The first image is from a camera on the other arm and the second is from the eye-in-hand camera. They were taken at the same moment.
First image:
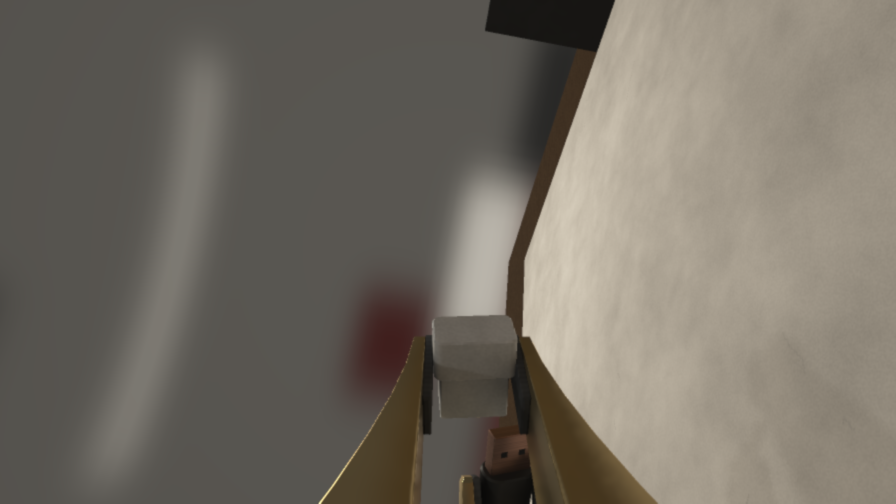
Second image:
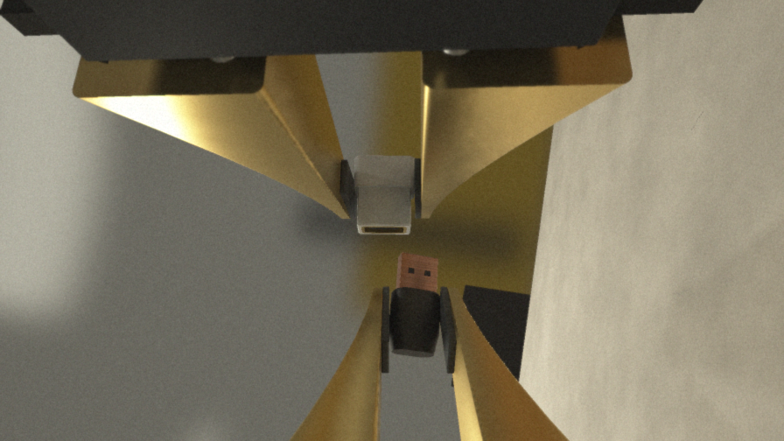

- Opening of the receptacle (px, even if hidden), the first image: (471, 405)
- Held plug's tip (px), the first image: (511, 430)
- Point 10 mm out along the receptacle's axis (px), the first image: (471, 435)
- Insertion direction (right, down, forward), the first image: [0.00, -0.91, -0.41]
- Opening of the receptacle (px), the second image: (384, 229)
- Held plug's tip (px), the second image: (418, 257)
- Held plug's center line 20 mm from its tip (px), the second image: (414, 319)
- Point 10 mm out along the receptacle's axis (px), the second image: (383, 259)
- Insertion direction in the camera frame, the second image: [0.01, -0.94, 0.34]
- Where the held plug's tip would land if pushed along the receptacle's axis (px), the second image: (417, 230)
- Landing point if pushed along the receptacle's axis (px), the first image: (513, 403)
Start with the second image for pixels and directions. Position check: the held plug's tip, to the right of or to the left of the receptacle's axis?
Right
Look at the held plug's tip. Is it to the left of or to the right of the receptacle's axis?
Right
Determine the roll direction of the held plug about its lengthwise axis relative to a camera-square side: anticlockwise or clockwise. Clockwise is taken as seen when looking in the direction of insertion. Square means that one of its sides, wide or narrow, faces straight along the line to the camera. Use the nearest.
Clockwise
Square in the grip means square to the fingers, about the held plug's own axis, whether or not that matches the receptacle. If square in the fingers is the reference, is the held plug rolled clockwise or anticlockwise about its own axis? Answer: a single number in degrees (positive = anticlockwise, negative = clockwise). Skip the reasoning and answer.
-15.6
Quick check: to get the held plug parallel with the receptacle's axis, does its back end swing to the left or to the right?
Right
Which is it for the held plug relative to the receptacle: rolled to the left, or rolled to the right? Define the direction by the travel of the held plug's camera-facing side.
Right
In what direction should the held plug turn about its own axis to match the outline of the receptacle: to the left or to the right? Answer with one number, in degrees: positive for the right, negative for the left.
-15.4
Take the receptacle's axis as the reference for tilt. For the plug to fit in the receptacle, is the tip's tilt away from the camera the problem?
Yes
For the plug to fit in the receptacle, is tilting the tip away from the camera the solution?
No
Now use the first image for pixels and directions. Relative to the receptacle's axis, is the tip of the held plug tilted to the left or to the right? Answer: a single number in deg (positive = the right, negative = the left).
+2.7
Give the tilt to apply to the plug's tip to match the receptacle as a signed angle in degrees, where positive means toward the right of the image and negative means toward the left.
-2.7°
